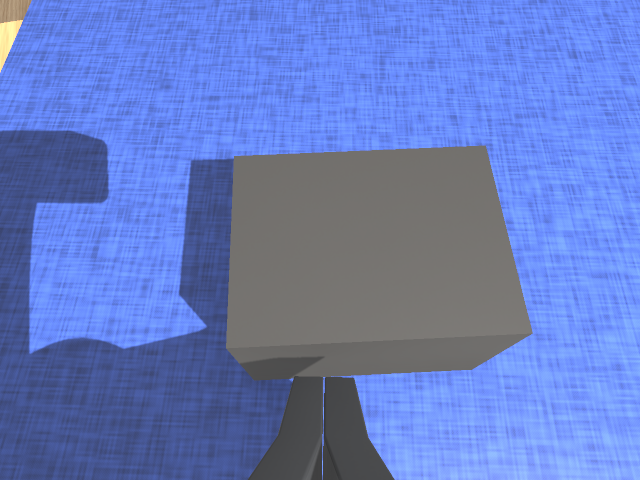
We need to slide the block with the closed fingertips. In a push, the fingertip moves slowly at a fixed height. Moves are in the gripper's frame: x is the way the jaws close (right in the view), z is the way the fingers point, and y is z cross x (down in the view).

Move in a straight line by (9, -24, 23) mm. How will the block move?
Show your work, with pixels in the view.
The push goes from (323, 412) to (354, 296).
In the view, it goes mostly up.
The center of mass is at (362, 271). Projected to the push's height, it's at (366, 252).
The push's line passes through the center of mass.
Pushing up, through the center of mass, slides it with almost no turn.
Answer: It slides along with almost no turn.
